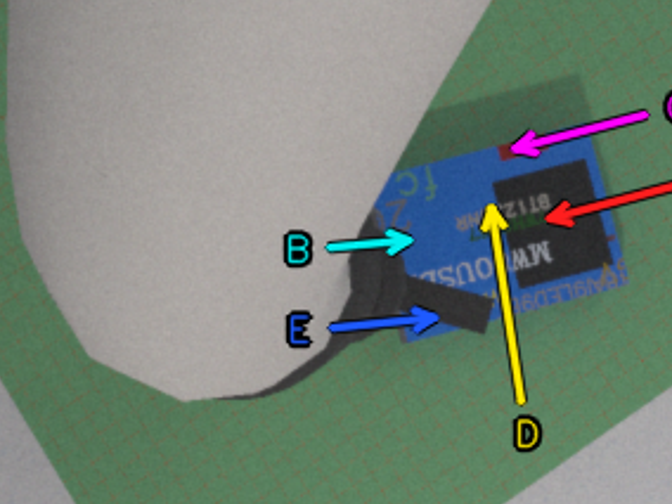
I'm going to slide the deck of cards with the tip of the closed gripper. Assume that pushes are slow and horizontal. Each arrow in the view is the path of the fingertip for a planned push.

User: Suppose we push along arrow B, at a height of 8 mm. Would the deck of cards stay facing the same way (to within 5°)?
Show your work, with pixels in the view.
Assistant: The push goes from [329, 247] to [408, 240].
In the view, it goes mostly right.
The center of mass is at [495, 232].
The push's line passes through the center of mass.
Pushing right, through the center of mass, slides it with almost no turn.
Answer: Yes.
